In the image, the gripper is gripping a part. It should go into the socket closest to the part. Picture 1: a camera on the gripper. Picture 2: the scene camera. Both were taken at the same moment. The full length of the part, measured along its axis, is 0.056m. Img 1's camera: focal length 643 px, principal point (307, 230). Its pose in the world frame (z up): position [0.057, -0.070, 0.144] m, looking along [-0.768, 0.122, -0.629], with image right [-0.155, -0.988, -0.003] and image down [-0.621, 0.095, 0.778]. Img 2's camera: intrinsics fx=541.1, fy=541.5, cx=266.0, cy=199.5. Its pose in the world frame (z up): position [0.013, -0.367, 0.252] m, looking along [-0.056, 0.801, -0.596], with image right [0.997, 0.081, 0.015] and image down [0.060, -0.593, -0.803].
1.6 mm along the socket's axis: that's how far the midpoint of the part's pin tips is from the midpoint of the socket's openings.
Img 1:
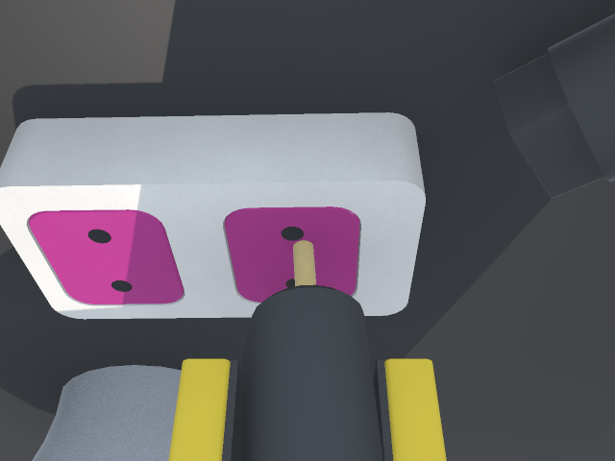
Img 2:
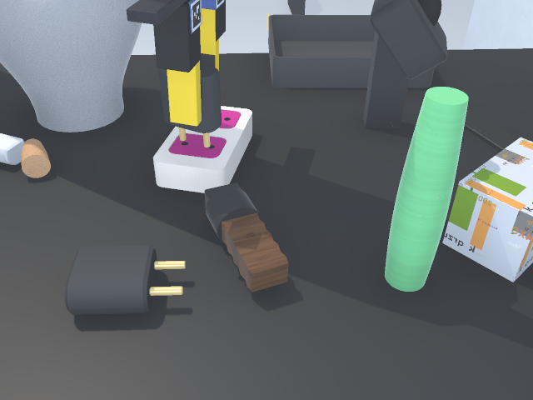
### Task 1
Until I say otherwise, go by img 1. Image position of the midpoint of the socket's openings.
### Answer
(294, 260)

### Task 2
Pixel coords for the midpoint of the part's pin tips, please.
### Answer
(295, 271)

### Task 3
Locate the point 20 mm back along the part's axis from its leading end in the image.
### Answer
(299, 350)

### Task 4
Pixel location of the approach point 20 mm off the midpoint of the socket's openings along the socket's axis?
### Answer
(292, 339)

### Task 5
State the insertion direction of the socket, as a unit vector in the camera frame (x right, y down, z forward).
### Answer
[0.00, -0.78, 0.63]

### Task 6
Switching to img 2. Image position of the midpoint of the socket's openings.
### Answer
(197, 145)

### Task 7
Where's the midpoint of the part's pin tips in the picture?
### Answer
(195, 142)

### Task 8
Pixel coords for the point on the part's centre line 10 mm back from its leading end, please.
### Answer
(193, 130)

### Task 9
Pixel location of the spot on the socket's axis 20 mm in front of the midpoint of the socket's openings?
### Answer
(196, 119)

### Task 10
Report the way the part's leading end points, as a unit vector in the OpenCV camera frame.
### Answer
[-0.01, 0.77, 0.64]

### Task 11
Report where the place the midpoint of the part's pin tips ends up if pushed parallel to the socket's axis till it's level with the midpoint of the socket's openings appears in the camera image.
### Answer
(195, 145)

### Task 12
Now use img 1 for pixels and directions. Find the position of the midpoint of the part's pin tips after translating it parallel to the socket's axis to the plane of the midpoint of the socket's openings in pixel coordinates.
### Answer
(295, 265)

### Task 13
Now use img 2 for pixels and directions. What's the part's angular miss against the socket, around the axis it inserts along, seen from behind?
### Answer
12 degrees clockwise

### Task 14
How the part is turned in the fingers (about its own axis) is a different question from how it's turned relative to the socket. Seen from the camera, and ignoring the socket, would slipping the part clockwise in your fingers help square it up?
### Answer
No

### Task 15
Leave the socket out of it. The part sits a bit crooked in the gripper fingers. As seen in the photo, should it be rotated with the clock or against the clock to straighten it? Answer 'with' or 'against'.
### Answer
against

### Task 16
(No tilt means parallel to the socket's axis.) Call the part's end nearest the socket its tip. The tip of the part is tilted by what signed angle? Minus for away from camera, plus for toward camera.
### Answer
-3°

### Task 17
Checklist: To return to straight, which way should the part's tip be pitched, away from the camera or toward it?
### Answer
The tip should be pitched 3° toward the camera.
